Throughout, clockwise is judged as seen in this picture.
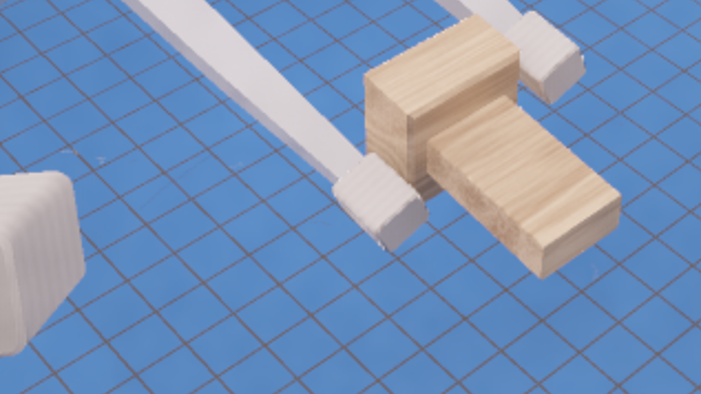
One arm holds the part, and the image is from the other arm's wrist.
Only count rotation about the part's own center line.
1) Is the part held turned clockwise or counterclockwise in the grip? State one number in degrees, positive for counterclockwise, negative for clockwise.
-20
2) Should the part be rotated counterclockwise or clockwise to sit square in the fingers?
Counterclockwise
